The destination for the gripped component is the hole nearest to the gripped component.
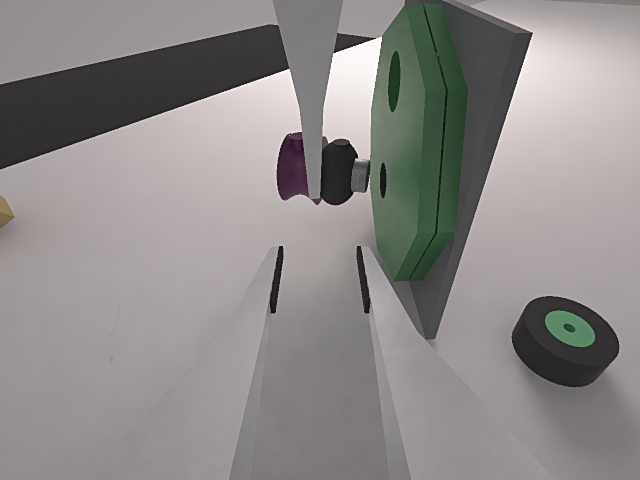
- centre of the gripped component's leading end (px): (367, 176)
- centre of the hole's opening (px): (382, 180)
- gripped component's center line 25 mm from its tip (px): (327, 171)
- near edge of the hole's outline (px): (386, 180)
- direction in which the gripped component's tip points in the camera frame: [0.96, 0.15, -0.22]
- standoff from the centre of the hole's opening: 9 mm
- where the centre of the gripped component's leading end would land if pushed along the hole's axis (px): (382, 176)
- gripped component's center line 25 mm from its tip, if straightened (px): (326, 177)
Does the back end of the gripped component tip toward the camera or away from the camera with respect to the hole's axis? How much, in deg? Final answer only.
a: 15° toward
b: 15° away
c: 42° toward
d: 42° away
b
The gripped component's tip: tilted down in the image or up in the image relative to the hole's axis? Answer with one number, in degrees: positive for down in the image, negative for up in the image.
8
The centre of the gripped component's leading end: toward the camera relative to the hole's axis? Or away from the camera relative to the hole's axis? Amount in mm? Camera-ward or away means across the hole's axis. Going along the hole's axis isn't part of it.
Unclear from this view: somewhere between 4 mm toward and 10 mm away. A closer look or another angle would help.
